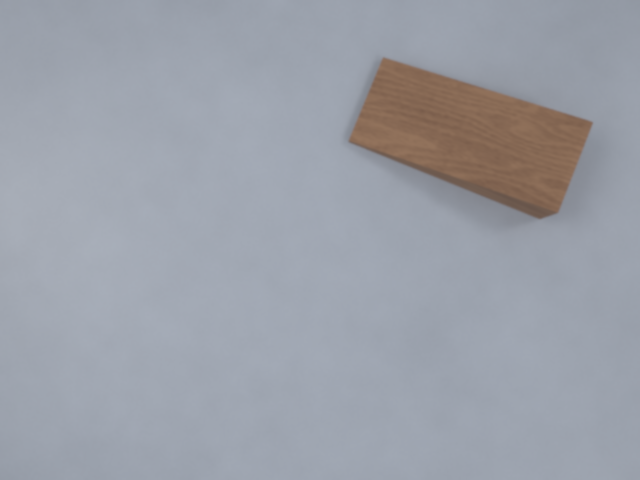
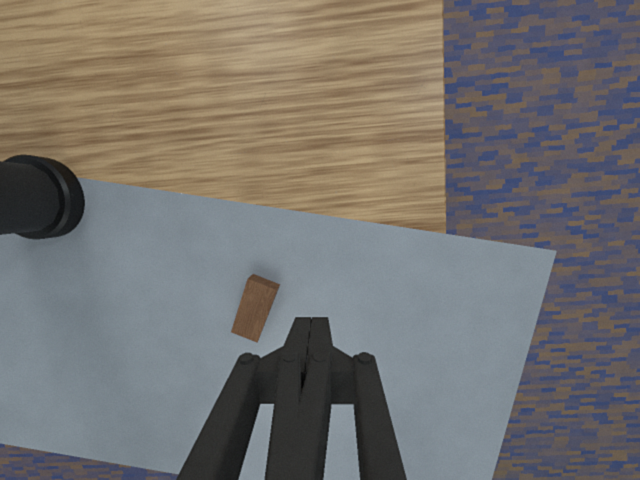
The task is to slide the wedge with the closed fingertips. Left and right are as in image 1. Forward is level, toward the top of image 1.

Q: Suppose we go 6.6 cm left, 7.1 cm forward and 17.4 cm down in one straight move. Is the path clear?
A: No.
